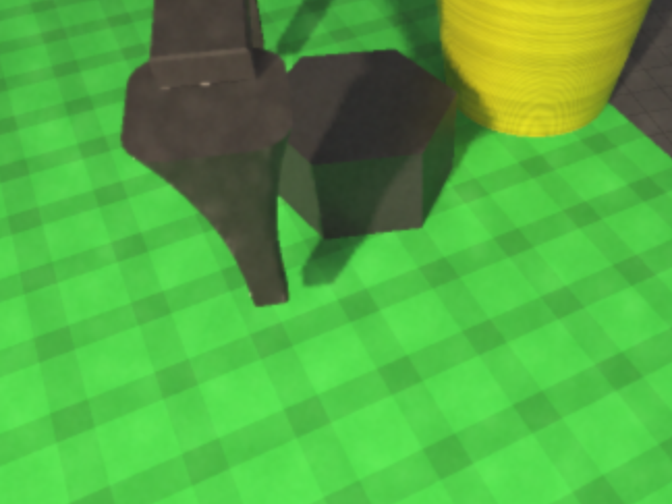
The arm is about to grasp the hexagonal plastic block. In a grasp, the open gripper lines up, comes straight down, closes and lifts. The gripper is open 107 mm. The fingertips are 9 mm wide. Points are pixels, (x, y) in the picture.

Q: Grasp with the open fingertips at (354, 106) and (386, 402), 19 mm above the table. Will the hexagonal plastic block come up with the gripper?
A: No.
